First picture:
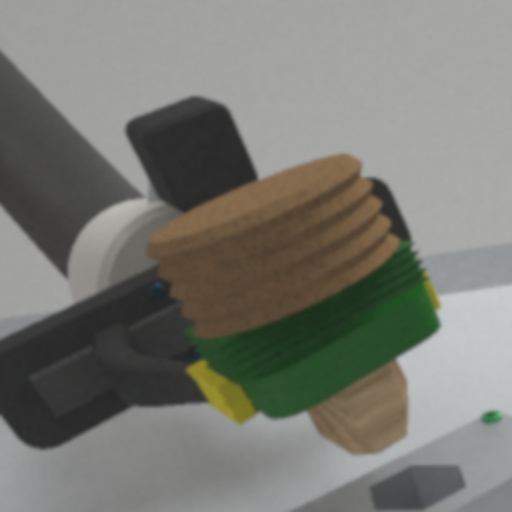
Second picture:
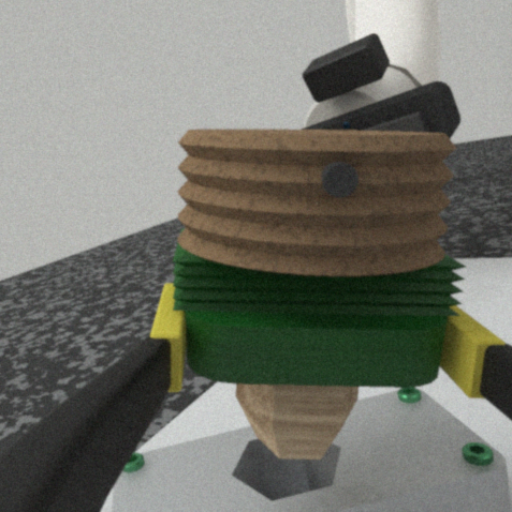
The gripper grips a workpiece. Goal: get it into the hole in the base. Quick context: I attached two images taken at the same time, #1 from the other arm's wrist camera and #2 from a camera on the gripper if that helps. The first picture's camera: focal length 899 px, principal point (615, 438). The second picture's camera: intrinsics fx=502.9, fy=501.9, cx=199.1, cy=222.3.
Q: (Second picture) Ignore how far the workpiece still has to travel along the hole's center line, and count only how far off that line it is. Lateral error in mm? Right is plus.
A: 3.0 mm
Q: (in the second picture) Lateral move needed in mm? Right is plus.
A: -3.0 mm
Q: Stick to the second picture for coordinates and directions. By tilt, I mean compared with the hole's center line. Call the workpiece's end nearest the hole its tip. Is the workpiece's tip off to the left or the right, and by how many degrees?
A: The left, 12°
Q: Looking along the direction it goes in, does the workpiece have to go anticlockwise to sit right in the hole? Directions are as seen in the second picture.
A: Yes
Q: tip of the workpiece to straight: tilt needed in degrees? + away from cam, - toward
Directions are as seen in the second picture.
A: -3°
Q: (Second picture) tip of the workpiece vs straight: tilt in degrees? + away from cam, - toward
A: +3°
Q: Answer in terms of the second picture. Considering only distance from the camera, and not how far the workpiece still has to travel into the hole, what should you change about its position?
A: Move it farther from the camera
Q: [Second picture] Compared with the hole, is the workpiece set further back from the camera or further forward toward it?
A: Further forward
